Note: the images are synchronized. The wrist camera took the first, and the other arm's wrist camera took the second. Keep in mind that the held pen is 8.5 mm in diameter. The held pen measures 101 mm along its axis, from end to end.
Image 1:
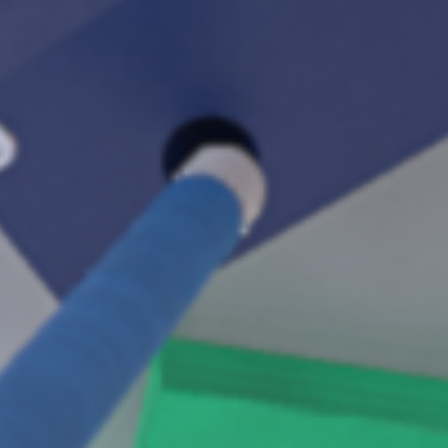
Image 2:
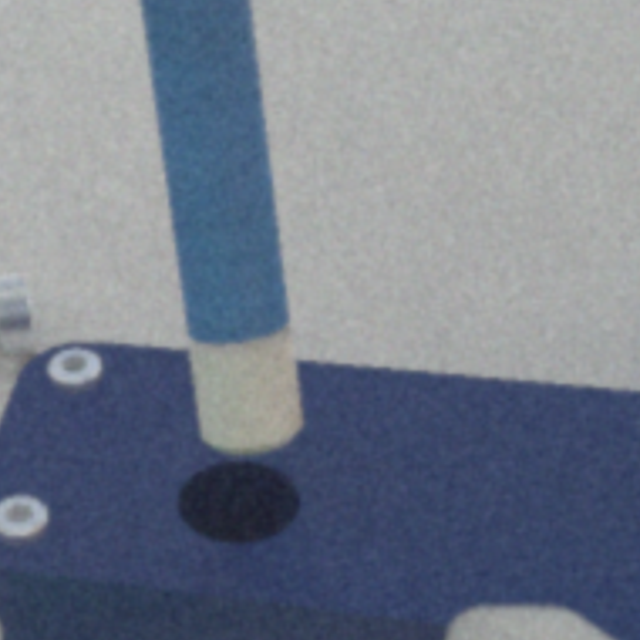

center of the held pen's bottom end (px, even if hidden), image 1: (225, 184)
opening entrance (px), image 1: (210, 160)
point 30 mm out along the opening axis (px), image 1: (234, 309)
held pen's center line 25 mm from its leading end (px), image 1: (161, 265)
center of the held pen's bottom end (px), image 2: (253, 439)
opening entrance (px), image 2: (238, 501)
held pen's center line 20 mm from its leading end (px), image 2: (223, 211)
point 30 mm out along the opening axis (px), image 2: (235, 215)
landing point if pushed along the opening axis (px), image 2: (253, 501)
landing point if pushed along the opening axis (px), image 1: (220, 153)
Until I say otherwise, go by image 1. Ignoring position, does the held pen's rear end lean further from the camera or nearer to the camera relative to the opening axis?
nearer
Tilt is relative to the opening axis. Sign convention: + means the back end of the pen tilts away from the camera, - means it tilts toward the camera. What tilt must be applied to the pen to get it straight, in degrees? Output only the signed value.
+13
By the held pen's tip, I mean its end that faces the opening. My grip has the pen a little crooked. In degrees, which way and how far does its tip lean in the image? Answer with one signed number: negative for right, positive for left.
-16°
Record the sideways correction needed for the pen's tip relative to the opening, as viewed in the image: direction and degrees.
Left, 16°
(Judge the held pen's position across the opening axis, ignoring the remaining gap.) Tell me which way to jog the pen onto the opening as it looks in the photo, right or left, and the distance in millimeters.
Left, 1.1 millimeters
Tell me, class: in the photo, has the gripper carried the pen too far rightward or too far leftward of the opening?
It has carried it too far rightward.
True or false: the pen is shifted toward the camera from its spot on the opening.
True
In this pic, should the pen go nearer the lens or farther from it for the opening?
Farther
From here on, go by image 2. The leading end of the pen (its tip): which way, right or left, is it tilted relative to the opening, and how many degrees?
Right, 7°
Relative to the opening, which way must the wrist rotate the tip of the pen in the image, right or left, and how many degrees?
Left, 7 degrees
